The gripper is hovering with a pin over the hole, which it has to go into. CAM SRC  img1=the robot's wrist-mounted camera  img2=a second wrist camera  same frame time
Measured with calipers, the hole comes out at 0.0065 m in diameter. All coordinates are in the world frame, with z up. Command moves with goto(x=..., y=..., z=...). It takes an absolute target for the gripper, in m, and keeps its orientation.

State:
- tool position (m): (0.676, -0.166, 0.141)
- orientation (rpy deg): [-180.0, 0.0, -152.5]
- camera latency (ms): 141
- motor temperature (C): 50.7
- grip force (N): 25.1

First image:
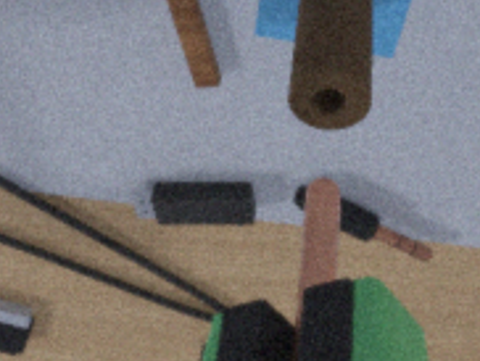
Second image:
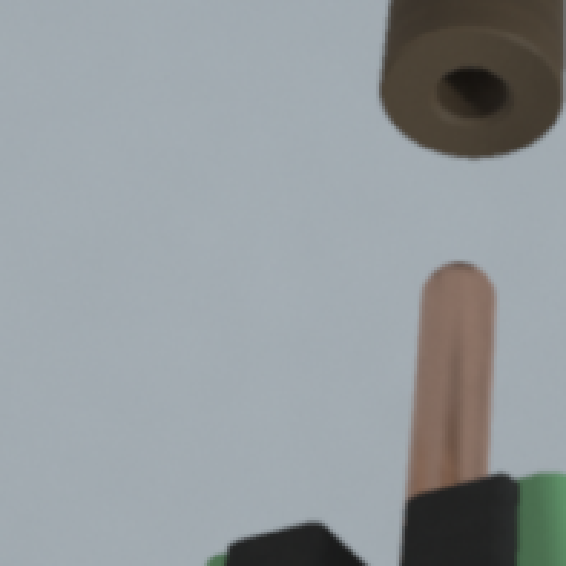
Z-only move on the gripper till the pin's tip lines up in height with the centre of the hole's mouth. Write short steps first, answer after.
Now at (0.676, -0.166, 0.141)
Move by (0.000, 0.000, -0.021)
x: 0.676 + 0.000 = 0.676
y: -0.166 + 0.000 = -0.166
z: 0.141 - 0.021 = 0.120
Final answer: goto(x=0.676, y=-0.166, z=0.120)
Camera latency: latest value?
141 ms
